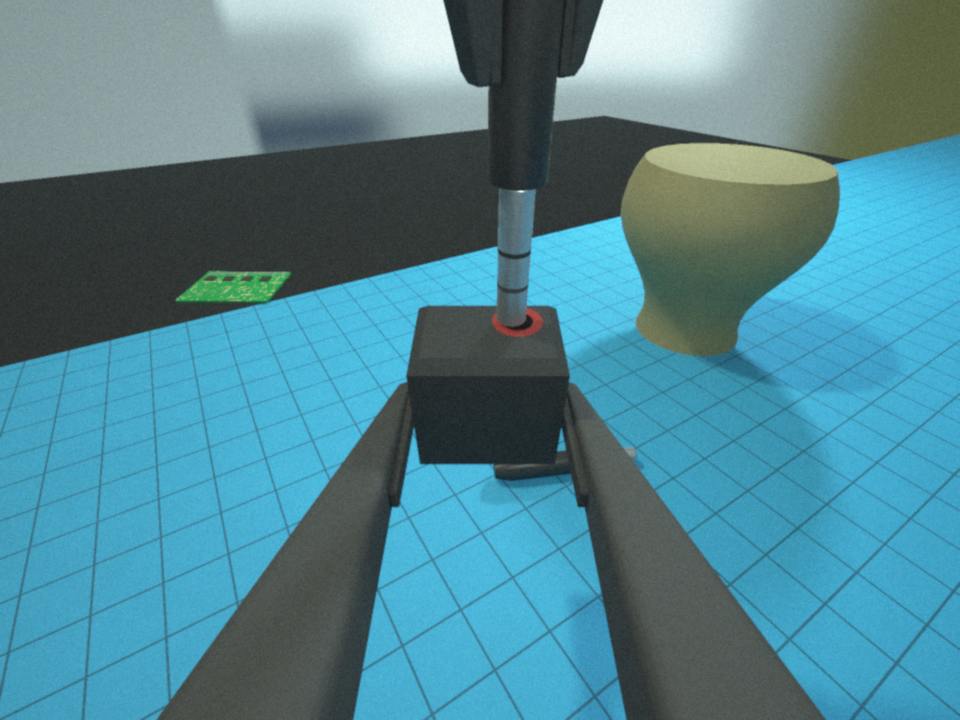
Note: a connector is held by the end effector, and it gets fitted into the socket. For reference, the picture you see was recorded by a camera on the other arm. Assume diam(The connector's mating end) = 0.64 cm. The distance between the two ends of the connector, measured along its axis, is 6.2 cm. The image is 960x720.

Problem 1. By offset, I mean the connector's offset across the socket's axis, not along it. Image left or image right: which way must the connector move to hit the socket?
Image right
